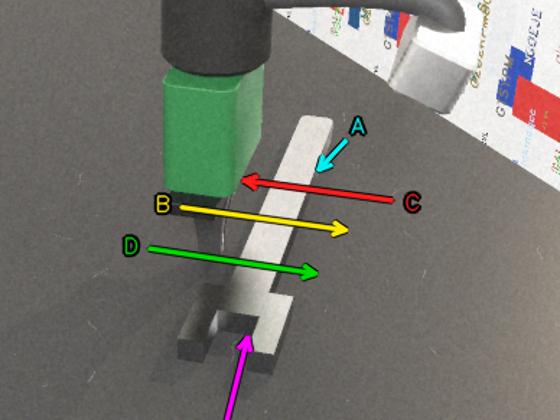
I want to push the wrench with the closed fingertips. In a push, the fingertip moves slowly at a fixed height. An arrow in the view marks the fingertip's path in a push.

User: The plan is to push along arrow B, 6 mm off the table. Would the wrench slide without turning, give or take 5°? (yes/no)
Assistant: no
